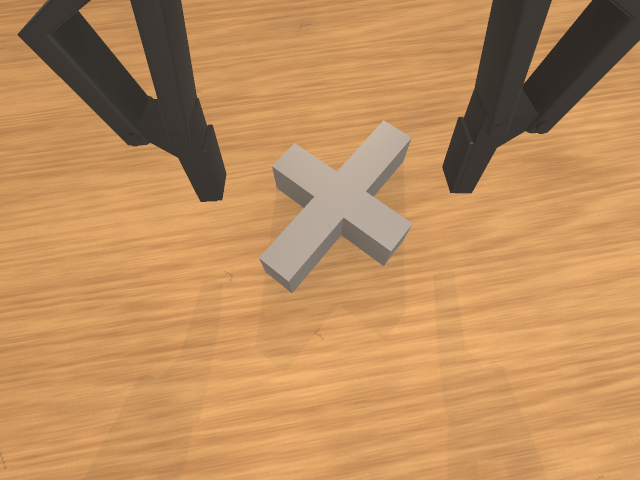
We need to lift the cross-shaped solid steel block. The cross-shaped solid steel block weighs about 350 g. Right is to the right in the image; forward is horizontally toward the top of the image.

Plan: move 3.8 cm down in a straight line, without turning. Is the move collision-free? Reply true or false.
false
